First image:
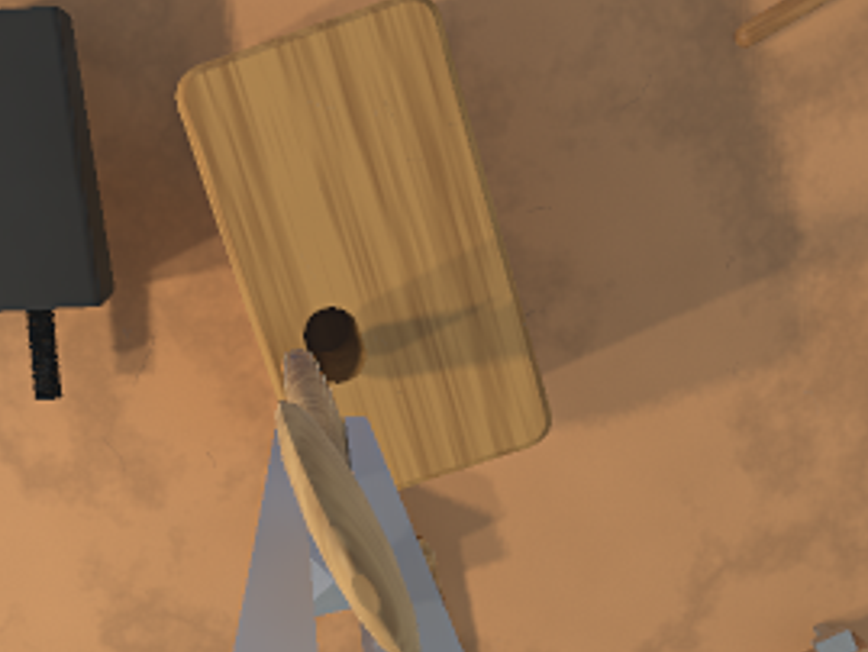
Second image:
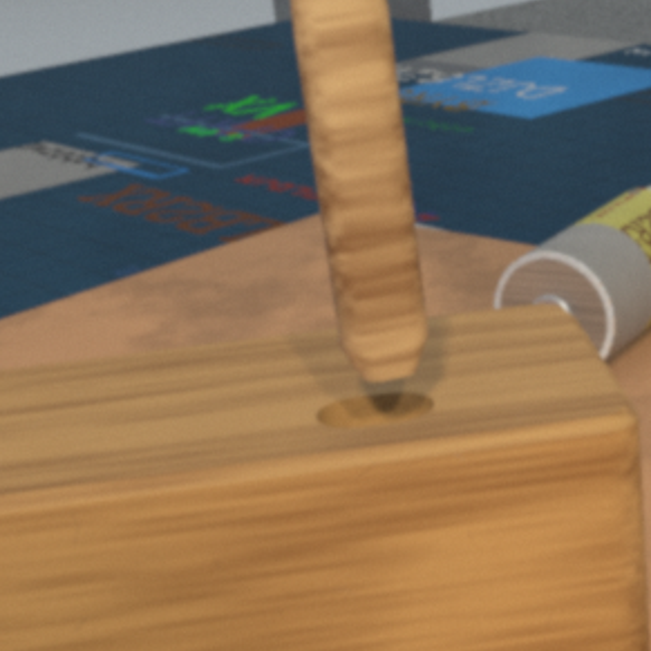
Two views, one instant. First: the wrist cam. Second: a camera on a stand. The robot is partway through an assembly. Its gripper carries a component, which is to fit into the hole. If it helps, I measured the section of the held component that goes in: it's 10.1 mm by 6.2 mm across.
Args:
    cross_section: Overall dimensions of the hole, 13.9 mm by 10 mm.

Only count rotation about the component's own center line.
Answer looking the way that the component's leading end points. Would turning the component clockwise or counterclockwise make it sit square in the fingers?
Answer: clockwise
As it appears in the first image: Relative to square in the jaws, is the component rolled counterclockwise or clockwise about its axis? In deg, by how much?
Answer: 26.6° counterclockwise
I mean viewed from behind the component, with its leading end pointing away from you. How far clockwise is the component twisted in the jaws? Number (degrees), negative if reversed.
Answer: -26.6
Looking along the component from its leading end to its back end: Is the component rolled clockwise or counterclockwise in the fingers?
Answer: clockwise
